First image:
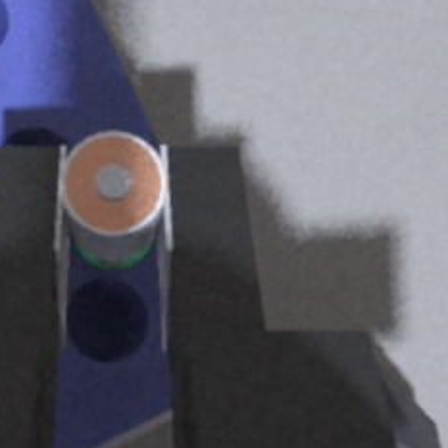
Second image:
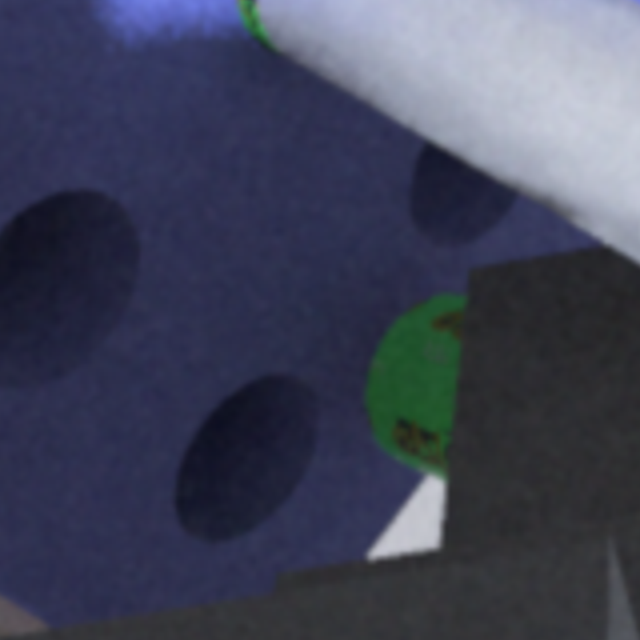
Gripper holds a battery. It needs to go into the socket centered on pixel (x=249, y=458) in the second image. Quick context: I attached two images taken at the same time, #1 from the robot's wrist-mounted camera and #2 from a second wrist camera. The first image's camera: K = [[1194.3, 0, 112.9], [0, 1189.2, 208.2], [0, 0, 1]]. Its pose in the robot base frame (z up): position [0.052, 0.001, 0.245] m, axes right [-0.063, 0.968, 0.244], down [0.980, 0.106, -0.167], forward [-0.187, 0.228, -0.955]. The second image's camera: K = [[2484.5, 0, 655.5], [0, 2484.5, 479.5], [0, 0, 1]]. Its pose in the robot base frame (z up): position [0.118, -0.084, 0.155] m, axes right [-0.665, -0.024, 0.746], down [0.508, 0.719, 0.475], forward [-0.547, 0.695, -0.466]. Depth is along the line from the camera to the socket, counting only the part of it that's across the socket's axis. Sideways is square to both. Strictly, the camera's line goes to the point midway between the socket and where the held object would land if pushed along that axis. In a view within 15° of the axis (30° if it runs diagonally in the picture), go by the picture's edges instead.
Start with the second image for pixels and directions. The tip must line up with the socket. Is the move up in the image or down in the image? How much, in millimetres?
down, 13.4 mm
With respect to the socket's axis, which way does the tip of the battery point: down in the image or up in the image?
down
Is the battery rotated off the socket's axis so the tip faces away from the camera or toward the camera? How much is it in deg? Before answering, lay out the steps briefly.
If it were straight, the battery would be seen about 57° from end-on
It's seen about 44° from end-on
Its tail end leans 57 - 44 = 13° toward the camera, so its tip points away from the camera
=> away, 13°
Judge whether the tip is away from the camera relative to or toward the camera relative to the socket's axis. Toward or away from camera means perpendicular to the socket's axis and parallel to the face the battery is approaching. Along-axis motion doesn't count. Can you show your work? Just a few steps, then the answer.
The second image: tip at [433, 378], socket at [249, 458]
The first image: tip at [113, 228], socket at [107, 319]
Let g be the gap along the axis, d the offset away from the second image's camera, and s the offset downward in the second image
s ≈ -13.4 mm
In the second image it looks 8.1 mm out along the axis: 0.81 g + 0.58 d + 0.02 s = 8.1
In the first image it looks 5.9 mm out along the axis: 0.25 g + 0.94 d + 0.21 s = 5.9
Solving: g = 4.6 mm, d = 8.1 mm
=> away
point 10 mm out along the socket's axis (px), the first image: [121, 315]
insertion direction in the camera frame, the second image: [-0.75, -0.48, 0.47]
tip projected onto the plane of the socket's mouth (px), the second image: [393, 352]
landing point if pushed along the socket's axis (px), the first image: [107, 232]
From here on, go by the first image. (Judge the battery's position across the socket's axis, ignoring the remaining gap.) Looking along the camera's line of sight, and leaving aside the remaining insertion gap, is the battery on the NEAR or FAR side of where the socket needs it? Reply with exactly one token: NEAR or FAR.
FAR
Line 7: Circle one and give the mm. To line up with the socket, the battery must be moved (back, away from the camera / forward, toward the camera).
Forward, toward the camera, 6.9 mm
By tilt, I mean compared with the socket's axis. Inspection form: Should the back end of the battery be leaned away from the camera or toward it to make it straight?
The back end should be leaned 14° away from the camera.
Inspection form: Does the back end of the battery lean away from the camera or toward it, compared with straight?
The back end leans 14° toward the camera.
